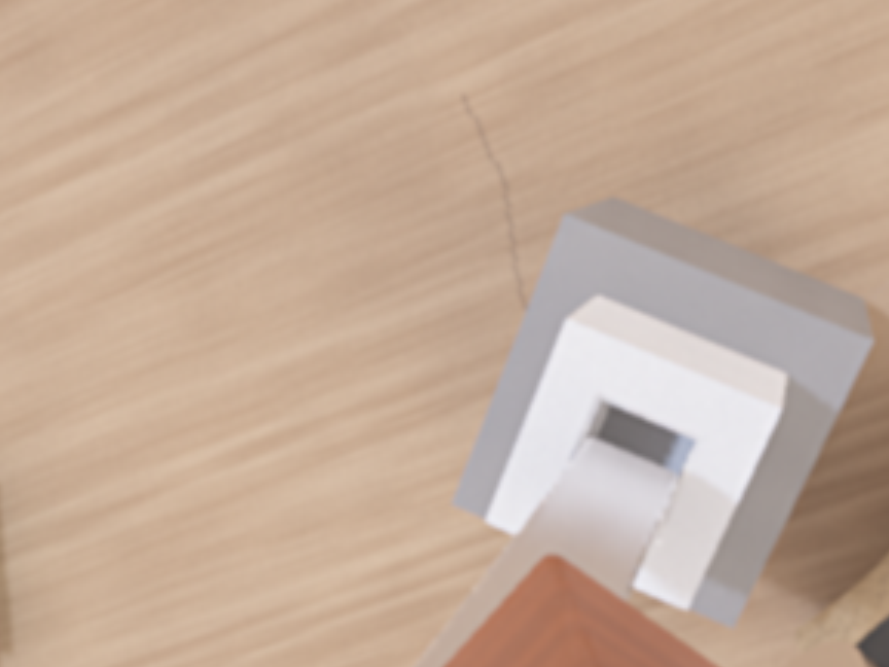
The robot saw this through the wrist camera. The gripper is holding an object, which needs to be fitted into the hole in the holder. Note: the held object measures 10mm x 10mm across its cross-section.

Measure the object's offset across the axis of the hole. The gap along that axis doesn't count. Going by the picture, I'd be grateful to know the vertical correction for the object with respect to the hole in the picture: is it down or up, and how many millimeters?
Up, 2 mm
